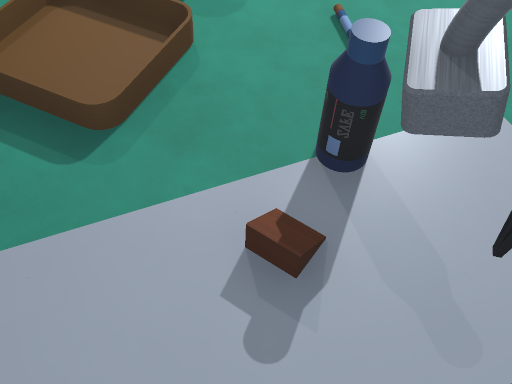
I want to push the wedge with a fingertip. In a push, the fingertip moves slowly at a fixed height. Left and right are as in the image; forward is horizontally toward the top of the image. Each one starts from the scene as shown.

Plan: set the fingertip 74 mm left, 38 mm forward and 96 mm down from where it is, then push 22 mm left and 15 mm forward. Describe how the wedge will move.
It slides along with almost no turn.

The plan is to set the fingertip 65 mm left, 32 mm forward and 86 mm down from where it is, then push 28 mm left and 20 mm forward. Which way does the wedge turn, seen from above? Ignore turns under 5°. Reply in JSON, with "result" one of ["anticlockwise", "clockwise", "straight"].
{"result": "straight"}

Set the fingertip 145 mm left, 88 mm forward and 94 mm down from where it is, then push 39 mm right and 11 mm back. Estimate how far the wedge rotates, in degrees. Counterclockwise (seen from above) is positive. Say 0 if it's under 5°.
-27
